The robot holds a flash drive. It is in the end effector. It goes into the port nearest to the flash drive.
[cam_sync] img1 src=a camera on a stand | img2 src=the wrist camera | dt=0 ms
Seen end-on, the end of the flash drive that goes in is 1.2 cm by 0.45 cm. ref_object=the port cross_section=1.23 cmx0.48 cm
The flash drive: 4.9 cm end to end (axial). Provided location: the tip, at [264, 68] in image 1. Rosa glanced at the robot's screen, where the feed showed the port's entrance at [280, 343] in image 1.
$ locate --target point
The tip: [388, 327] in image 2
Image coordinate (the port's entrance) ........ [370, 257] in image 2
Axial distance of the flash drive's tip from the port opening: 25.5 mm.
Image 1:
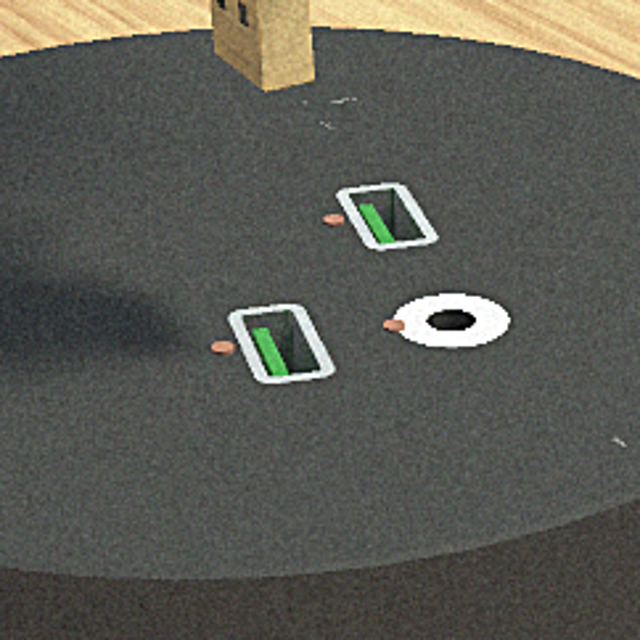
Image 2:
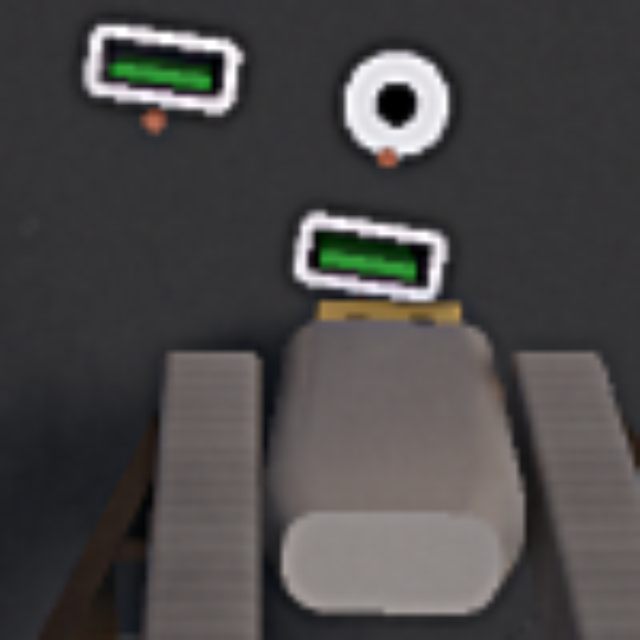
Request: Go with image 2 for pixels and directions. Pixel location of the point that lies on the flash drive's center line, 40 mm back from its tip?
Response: [391, 505]

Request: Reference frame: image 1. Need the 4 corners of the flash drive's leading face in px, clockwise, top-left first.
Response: [214, 55], [263, 44], [316, 82], [264, 94]

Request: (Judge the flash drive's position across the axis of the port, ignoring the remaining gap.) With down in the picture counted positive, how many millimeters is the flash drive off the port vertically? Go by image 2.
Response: 1 mm

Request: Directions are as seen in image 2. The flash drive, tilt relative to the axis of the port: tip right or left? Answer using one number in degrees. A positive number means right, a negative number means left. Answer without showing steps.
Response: 4

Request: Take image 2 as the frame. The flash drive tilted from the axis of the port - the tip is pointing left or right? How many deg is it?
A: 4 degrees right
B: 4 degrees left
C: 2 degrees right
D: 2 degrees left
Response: A

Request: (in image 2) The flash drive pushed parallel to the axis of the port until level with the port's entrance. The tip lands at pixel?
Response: [369, 265]

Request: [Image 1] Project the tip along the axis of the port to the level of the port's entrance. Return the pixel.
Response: [271, 344]

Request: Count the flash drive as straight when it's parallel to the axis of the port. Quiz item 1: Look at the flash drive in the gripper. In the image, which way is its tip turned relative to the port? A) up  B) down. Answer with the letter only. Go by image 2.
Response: A

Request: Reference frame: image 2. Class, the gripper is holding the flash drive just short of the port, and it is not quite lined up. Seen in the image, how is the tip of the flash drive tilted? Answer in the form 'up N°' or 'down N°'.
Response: up 2°

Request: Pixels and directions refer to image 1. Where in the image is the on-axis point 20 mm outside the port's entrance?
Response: [274, 129]

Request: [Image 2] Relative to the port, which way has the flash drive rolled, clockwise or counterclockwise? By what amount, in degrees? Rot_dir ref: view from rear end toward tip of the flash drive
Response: Counterclockwise, 9 degrees

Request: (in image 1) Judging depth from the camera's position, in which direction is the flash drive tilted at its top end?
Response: Away from the camera's position

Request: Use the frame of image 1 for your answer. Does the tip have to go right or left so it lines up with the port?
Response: Right

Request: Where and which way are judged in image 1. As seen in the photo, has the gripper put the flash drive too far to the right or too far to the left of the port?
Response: It has put it too far to the left.
